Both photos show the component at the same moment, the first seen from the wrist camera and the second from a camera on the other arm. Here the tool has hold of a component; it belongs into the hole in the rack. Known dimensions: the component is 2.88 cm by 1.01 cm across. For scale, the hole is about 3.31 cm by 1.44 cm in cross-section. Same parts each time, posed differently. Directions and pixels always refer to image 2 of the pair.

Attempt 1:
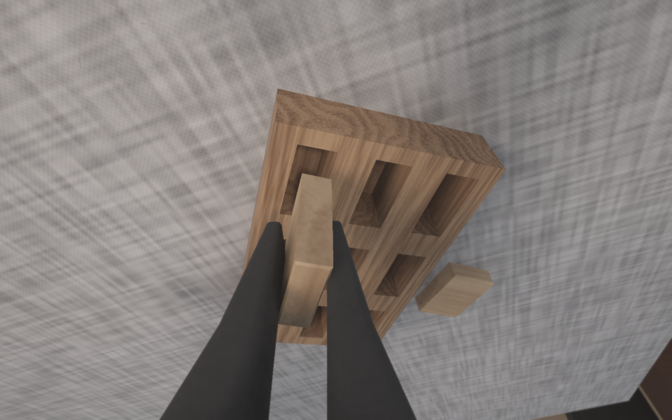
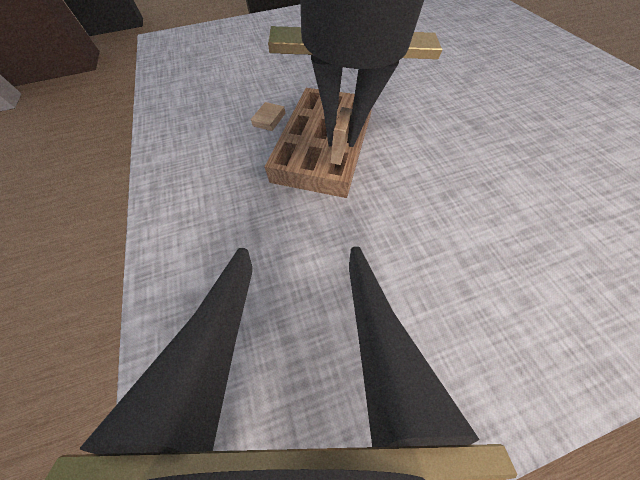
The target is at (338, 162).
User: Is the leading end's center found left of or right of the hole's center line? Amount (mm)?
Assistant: 0 mm
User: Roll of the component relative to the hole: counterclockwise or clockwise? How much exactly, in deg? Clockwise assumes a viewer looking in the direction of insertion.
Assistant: counterclockwise, 1°
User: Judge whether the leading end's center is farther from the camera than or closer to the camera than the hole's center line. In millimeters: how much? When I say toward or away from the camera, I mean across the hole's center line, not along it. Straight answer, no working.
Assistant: farther, 3 mm
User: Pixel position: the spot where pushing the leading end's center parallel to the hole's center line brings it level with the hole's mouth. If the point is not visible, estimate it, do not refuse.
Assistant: (338, 160)
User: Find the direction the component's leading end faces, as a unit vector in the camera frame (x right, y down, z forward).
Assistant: [-0.04, 0.43, 0.90]

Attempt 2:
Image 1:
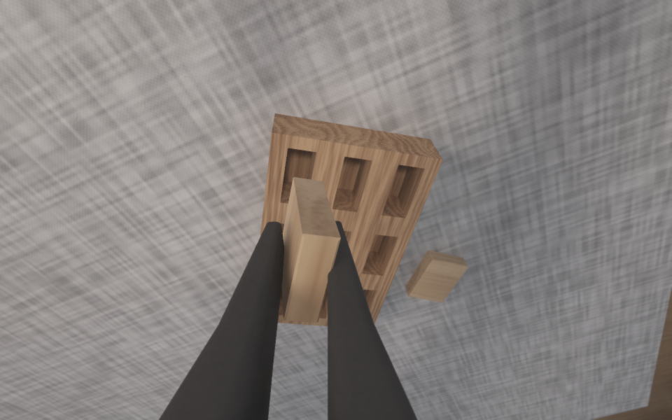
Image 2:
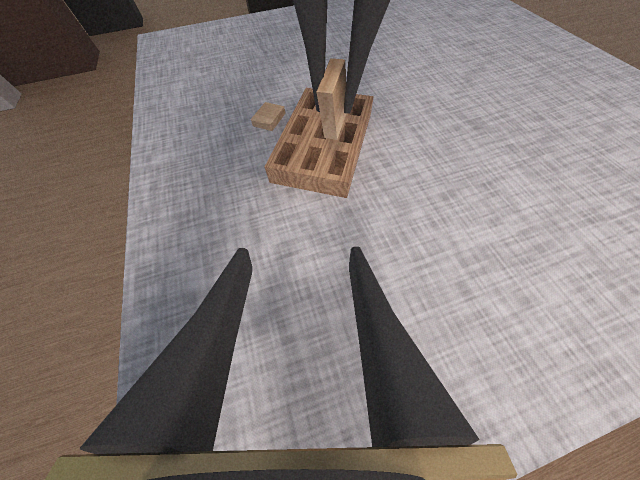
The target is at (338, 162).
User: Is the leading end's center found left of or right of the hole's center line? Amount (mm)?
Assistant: left, 3 mm
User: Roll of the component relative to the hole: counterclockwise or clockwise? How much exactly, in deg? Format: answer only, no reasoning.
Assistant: clockwise, 3°
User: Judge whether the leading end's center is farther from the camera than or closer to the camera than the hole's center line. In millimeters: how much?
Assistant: closer, 19 mm
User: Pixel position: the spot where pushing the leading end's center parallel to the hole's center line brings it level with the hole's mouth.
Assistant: (334, 176)
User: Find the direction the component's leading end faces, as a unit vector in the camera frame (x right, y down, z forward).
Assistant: [0.14, 0.33, 0.93]

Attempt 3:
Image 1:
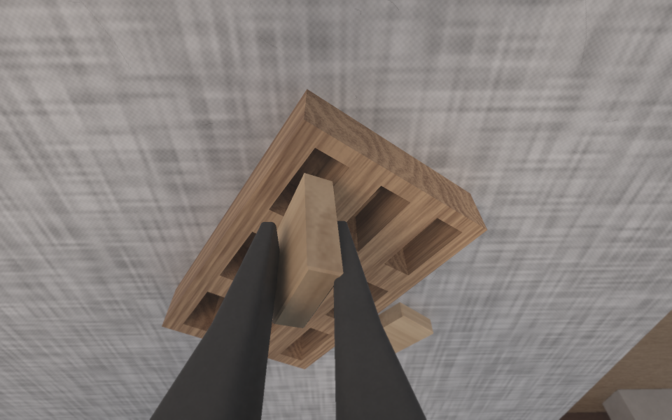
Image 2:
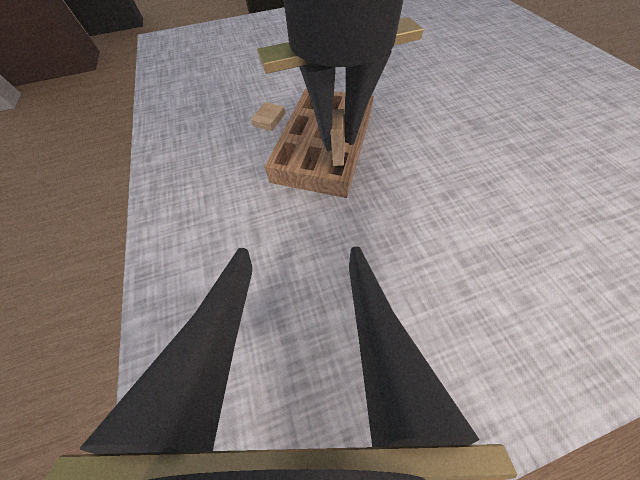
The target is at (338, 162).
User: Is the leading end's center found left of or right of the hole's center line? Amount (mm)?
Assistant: 0 mm
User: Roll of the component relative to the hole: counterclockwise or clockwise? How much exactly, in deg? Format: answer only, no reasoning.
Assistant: counterclockwise, 11°
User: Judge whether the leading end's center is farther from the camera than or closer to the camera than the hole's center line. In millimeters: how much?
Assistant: farther, 2 mm
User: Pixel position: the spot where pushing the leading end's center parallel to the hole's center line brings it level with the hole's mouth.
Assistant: (338, 161)
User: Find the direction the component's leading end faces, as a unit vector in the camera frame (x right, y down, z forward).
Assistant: [0.11, 0.49, 0.87]

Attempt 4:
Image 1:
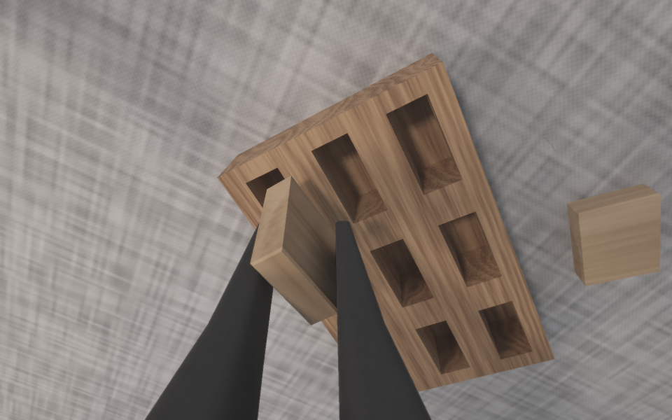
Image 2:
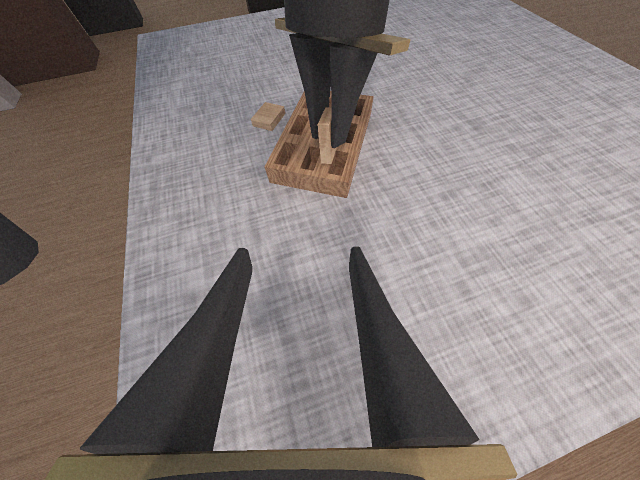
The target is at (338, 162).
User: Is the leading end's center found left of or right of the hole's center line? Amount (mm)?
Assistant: left, 9 mm
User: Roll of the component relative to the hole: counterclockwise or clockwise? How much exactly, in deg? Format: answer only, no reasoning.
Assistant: counterclockwise, 3°
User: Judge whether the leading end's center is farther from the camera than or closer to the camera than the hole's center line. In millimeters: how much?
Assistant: farther, 2 mm
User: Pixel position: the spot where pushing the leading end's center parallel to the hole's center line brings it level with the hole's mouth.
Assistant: (329, 161)
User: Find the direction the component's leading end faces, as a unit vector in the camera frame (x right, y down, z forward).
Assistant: [0.08, 0.59, 0.80]

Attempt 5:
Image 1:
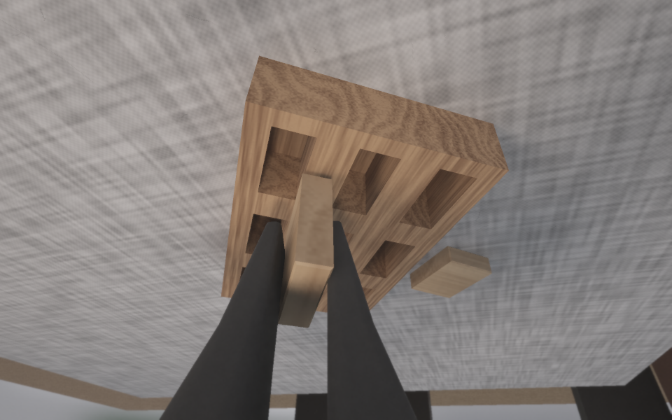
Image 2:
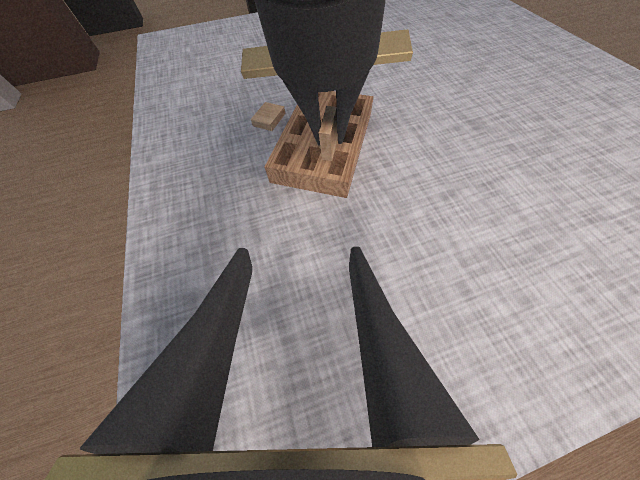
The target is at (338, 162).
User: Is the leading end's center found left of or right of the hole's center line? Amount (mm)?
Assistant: left, 9 mm
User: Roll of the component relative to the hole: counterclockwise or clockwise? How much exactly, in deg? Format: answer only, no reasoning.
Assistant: counterclockwise, 1°
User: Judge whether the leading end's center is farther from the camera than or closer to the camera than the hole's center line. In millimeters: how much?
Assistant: farther, 12 mm
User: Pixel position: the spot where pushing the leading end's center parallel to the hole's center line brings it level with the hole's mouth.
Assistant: (330, 154)
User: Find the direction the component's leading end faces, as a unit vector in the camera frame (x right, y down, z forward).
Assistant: [0.09, 0.28, 0.96]

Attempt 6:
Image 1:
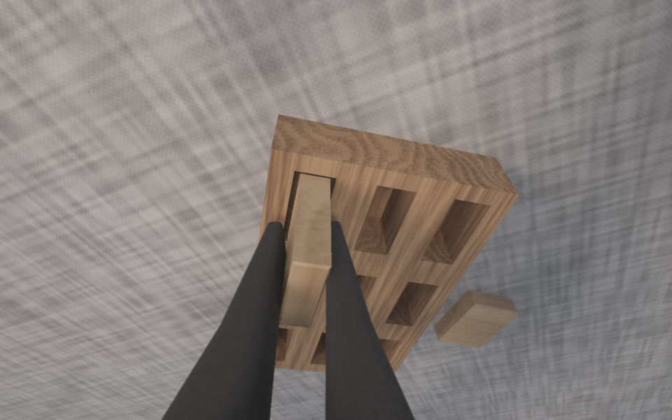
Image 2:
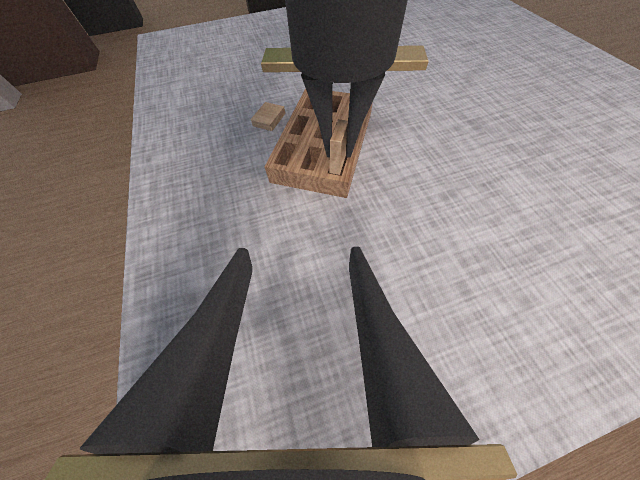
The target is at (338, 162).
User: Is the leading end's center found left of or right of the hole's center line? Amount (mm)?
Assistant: 0 mm
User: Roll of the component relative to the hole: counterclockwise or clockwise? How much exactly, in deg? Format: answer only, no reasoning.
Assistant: 0°
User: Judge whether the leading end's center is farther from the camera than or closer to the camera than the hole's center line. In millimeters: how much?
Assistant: closer, 2 mm
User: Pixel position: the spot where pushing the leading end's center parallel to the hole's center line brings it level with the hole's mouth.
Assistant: (338, 164)
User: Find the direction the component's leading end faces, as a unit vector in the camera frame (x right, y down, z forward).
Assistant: [0.03, 0.47, 0.88]
